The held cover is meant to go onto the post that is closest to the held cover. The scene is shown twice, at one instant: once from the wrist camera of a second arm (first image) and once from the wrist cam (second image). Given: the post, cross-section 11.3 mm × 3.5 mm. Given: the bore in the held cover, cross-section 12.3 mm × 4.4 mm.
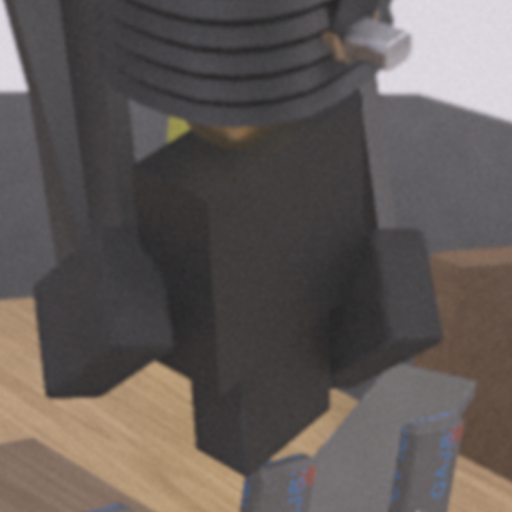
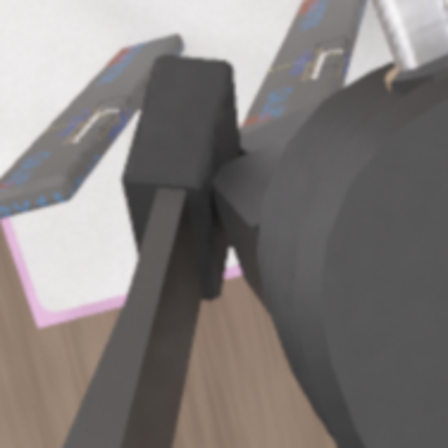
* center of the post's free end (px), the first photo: (282,461)
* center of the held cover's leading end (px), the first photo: (263,429)
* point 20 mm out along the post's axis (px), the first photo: (304,312)
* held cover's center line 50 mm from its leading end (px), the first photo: (247,83)
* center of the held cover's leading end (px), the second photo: (310,146)
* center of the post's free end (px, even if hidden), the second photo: (284,132)
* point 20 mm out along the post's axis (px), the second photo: (256,203)
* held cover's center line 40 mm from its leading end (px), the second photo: (415,209)
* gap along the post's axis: 4.7 mm
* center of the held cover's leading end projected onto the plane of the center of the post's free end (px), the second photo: (315,131)
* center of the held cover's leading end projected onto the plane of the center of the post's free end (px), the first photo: (258,464)

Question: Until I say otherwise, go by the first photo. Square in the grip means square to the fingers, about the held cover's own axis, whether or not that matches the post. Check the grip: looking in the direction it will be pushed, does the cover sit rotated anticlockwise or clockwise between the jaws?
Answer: It sits rotated anticlockwise between the jaws.

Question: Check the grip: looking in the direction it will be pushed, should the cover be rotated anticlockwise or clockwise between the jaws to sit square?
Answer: It should be rotated clockwise between the jaws.

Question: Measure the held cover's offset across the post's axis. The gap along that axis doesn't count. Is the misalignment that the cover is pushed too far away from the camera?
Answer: No

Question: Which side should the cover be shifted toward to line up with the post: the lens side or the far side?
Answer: the far side

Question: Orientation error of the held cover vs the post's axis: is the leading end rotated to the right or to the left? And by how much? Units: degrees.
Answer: right, 8.1°

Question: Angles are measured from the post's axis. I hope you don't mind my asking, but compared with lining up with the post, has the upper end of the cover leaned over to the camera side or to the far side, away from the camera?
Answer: Camera side

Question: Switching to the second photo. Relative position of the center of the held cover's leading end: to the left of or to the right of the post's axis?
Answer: right

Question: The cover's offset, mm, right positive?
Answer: 3.4 mm
